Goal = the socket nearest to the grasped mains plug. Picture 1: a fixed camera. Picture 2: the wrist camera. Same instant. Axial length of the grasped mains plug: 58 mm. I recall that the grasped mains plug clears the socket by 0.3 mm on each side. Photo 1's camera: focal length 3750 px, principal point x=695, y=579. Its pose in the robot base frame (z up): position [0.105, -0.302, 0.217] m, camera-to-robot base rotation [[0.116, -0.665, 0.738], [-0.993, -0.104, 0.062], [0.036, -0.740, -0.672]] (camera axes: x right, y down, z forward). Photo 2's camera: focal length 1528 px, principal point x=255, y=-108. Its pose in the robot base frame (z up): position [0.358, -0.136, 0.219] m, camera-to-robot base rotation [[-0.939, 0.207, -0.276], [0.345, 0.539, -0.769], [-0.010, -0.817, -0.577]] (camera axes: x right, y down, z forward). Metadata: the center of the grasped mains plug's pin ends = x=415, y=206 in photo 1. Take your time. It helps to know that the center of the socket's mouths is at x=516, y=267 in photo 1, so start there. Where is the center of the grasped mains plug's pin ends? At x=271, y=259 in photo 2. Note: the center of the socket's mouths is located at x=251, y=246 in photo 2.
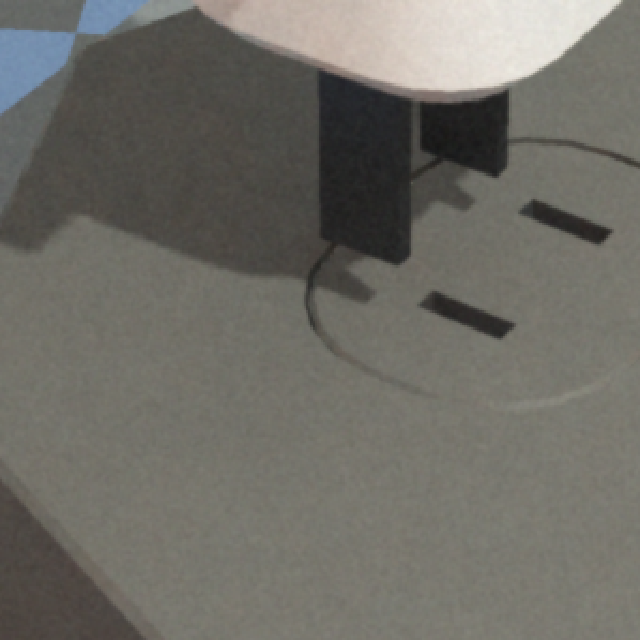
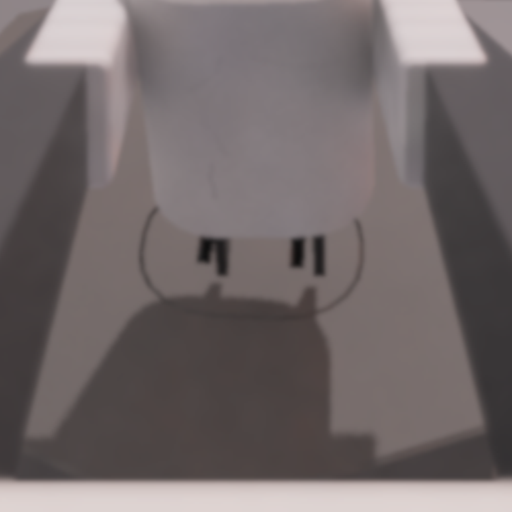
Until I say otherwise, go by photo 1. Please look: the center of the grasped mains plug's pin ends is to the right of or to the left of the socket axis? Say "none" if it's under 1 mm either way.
left
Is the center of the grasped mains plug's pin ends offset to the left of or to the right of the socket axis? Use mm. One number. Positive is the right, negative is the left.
-7.0
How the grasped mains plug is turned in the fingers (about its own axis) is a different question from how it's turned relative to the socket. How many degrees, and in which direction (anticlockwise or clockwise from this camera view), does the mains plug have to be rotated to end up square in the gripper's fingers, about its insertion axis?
2°, anticlockwise
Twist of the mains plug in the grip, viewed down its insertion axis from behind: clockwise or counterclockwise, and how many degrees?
Clockwise 2°
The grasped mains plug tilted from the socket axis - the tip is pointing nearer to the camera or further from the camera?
nearer
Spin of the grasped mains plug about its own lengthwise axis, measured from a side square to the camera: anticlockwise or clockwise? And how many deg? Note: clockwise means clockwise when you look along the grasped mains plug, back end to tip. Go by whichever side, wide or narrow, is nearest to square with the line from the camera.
32 degrees clockwise
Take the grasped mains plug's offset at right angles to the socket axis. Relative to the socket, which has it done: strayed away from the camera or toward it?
away
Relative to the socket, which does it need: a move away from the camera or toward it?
toward
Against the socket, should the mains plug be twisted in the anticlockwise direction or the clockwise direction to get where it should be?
clockwise
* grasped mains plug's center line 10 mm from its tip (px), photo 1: x=416, y=82
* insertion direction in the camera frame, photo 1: [-0.04, 0.74, 0.67]
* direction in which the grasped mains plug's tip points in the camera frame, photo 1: [-0.06, 0.76, 0.64]
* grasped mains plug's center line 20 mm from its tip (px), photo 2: x=264, y=151
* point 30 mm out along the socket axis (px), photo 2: x=248, y=84
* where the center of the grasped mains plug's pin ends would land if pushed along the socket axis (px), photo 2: x=271, y=283
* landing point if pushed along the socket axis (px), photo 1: x=416, y=260
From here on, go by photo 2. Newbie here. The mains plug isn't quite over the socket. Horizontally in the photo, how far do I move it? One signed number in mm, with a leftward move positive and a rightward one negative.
+2.7 mm
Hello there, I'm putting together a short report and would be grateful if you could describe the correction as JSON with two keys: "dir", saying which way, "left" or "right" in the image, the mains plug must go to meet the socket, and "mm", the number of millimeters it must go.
{"dir": "left", "mm": 2.7}
